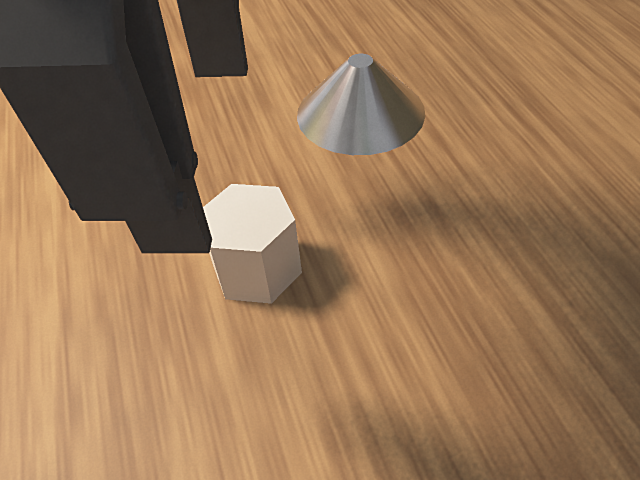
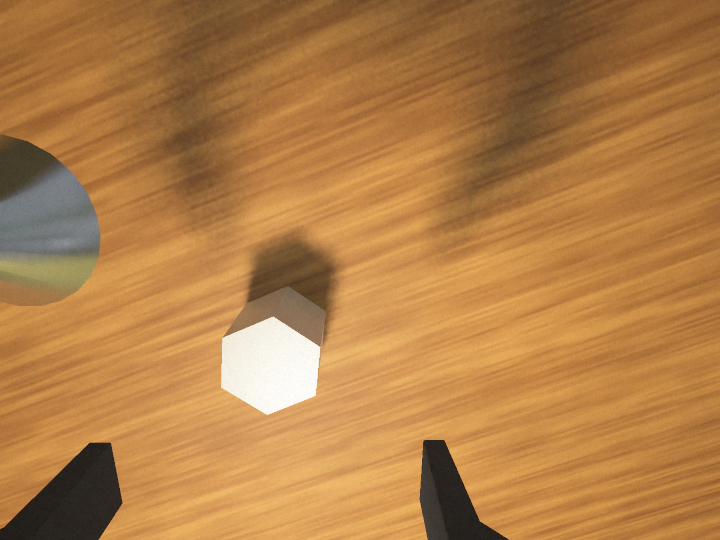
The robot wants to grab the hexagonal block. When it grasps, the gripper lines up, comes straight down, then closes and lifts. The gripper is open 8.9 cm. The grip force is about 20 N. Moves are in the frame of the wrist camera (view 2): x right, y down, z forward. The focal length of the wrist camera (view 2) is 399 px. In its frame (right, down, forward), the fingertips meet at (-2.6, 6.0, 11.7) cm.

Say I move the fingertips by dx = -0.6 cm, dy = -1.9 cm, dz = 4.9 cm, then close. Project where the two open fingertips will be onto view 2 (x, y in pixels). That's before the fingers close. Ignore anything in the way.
(175, 366) and (390, 366)

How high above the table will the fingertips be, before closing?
3.2 cm

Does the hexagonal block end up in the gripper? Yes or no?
Yes

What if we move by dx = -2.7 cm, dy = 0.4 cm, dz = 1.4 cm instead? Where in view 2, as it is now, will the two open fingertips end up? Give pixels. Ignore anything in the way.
(60, 462) and (332, 460)

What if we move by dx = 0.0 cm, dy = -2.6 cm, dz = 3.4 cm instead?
(172, 359) and (407, 359)

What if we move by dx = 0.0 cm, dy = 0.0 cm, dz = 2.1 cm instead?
(154, 442) and (412, 440)

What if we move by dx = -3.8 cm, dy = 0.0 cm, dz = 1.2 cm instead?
(19, 455) and (298, 453)
